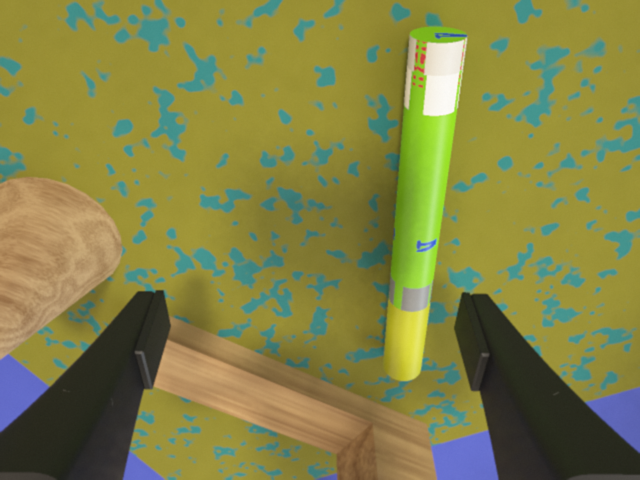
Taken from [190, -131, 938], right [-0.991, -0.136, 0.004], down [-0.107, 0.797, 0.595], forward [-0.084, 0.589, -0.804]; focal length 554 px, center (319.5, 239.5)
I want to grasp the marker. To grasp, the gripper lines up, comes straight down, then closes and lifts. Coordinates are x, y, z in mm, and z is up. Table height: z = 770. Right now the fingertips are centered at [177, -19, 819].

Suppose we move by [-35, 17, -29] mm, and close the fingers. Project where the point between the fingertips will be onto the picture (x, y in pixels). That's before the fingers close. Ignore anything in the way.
[405, 295]

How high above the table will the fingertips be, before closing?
20 mm

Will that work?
No
